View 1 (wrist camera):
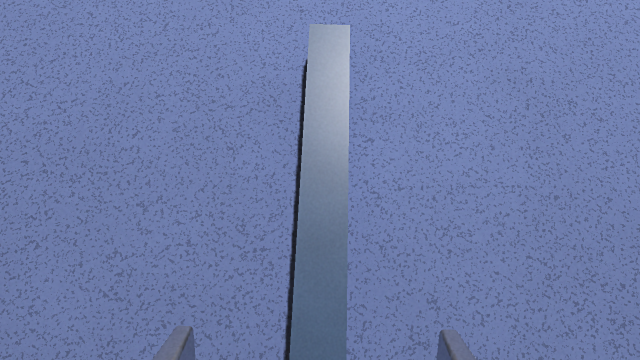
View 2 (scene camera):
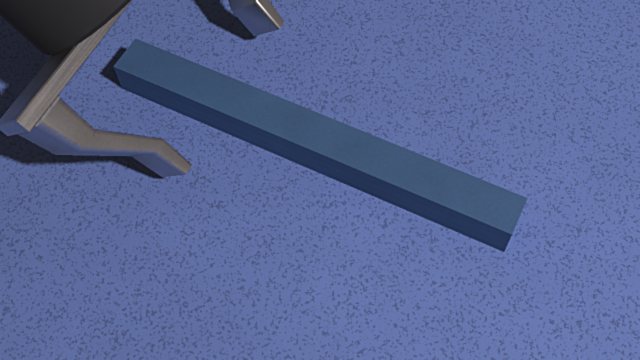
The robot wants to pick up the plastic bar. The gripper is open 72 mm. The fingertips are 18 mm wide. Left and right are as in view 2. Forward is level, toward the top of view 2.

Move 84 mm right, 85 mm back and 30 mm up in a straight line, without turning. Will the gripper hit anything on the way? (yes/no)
no
